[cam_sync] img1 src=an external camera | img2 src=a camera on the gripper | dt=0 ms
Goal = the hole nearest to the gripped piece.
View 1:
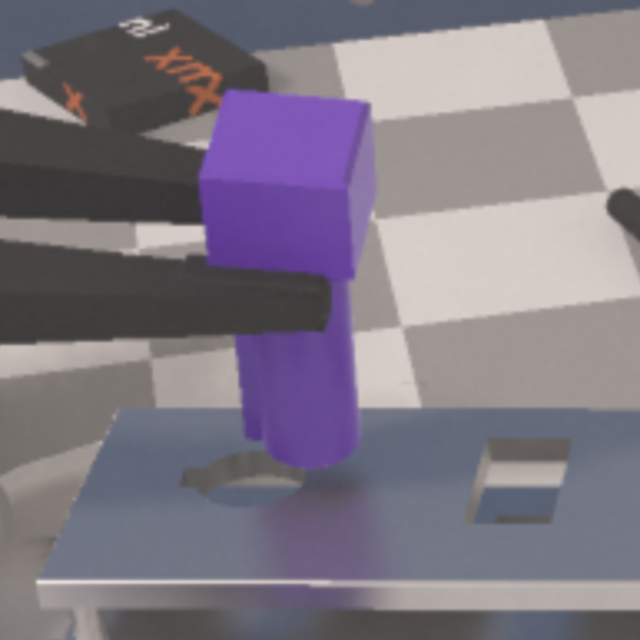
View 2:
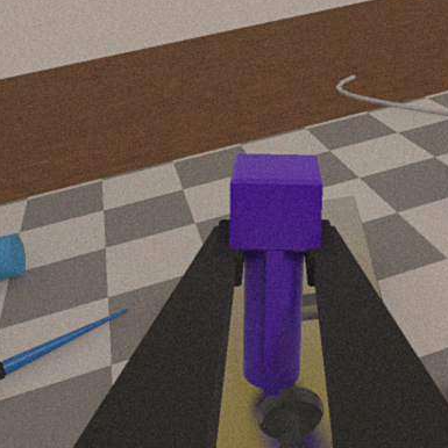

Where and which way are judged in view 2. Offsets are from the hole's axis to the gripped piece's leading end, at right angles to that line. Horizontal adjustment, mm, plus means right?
3.1 mm
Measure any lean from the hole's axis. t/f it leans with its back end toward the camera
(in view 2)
false
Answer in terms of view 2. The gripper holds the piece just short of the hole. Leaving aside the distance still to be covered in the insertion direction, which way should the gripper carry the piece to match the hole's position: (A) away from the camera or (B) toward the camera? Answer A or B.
B
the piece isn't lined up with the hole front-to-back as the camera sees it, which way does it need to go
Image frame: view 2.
forward, toward the camera
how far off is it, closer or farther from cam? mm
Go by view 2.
farther, 10.7 mm
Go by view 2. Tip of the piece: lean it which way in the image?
Right
